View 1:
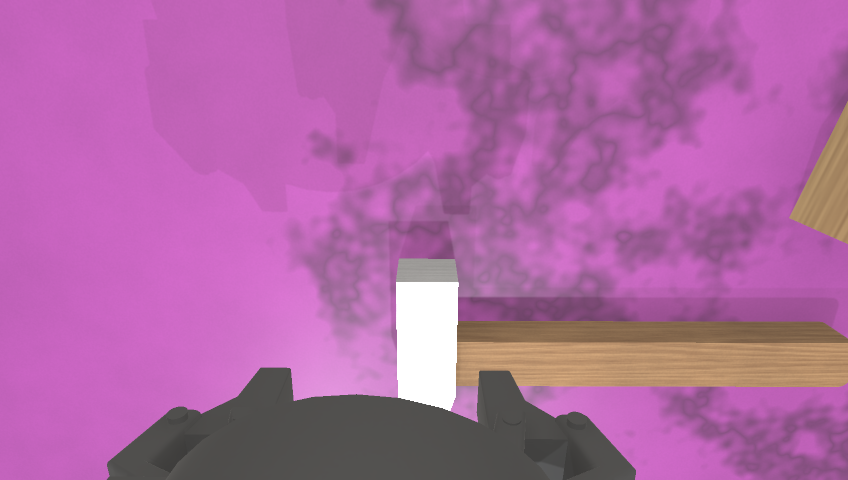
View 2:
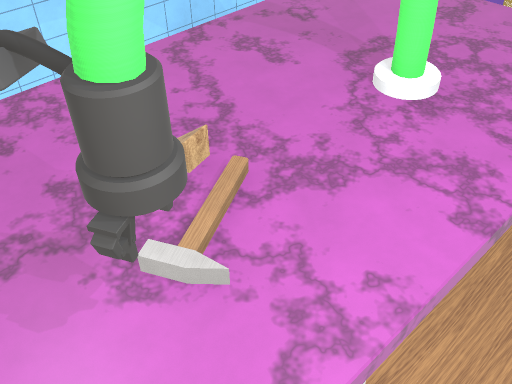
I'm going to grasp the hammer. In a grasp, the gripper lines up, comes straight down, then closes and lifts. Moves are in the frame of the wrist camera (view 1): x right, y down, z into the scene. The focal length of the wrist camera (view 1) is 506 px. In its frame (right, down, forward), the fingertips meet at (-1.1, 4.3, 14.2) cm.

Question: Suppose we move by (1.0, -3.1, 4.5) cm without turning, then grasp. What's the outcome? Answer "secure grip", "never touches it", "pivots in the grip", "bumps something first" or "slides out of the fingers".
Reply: secure grip

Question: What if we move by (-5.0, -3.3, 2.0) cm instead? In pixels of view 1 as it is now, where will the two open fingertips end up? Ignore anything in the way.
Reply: (153, 268) and (315, 270)

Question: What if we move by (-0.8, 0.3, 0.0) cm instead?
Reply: (263, 400) and (448, 402)

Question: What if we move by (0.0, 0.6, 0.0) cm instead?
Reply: (292, 410) and (477, 413)

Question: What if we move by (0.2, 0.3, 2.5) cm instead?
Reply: (318, 377) and (476, 379)

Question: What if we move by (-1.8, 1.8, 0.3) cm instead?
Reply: (233, 448) and (414, 450)

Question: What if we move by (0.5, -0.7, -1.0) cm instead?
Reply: (302, 374) and (500, 377)

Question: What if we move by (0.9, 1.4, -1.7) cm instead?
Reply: (312, 468) and (522, 471)
